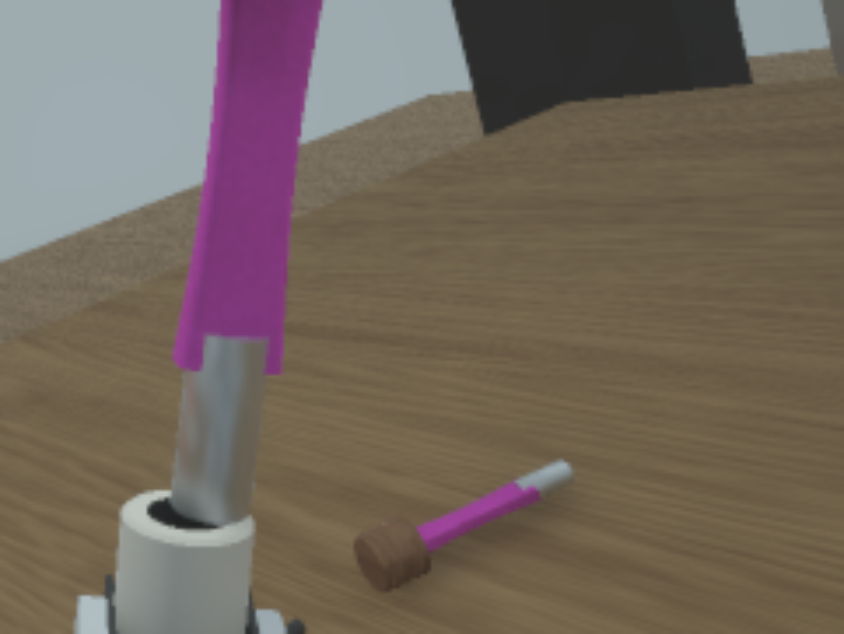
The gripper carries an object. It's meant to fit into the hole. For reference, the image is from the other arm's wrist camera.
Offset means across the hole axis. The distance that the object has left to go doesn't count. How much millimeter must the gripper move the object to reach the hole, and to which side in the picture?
1.7 mm to the left

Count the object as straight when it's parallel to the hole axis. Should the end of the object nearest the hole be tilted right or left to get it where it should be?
right

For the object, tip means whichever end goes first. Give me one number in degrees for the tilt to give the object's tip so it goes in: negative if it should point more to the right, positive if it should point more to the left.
-2°

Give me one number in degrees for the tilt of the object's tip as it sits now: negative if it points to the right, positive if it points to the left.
+2°
